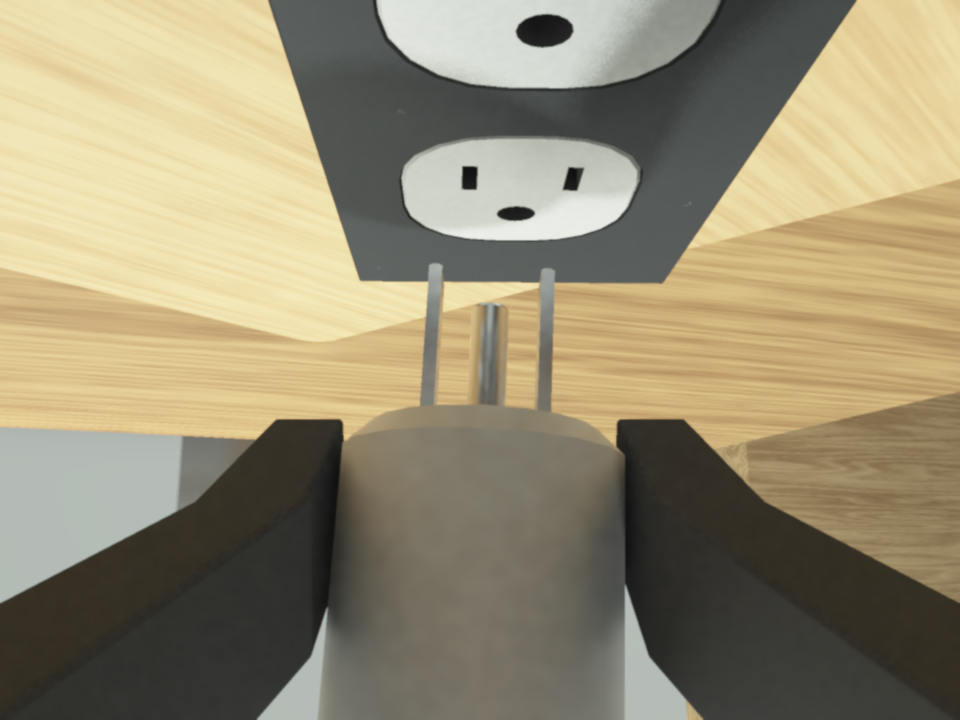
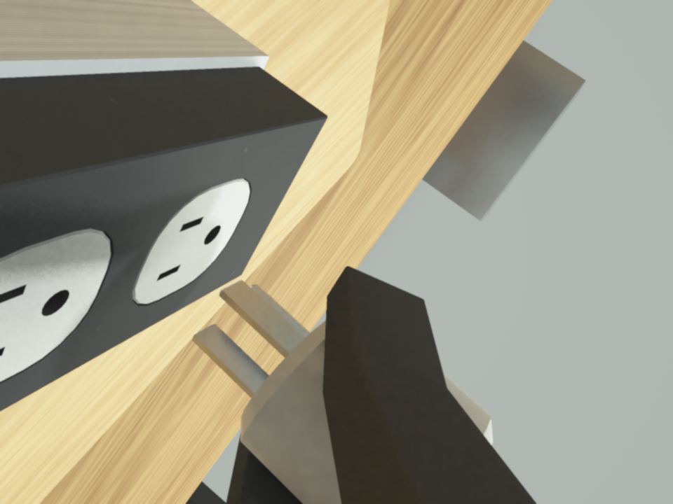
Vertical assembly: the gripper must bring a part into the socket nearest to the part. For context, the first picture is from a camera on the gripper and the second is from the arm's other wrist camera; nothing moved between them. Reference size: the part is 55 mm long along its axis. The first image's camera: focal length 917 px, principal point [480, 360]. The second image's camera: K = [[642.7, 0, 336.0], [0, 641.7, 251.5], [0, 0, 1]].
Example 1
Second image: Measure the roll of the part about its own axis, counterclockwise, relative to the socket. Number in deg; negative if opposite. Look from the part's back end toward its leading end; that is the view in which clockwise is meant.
1.3
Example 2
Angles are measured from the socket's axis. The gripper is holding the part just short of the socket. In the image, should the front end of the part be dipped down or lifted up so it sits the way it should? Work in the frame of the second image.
down
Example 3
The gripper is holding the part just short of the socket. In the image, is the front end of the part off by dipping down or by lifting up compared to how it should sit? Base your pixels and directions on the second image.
up
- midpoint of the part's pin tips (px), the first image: [491, 290]
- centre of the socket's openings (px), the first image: [518, 195]
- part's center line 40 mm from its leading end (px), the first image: [475, 633]
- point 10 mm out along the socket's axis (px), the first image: [519, 270]
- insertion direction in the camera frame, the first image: [0.00, -0.97, 0.24]
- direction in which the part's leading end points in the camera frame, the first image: [0.05, -0.96, 0.28]
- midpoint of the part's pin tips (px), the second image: [231, 300]
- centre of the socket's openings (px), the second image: [195, 242]
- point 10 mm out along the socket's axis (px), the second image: [232, 271]
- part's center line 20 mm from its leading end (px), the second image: [304, 368]
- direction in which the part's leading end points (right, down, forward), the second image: [-0.74, -0.65, 0.20]
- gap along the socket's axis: 14 mm
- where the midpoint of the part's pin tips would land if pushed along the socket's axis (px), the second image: [181, 259]
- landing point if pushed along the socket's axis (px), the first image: [490, 186]
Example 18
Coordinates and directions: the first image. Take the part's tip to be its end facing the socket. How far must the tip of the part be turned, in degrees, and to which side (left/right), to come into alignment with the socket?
2.6 degrees, left
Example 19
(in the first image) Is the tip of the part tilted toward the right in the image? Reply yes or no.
yes
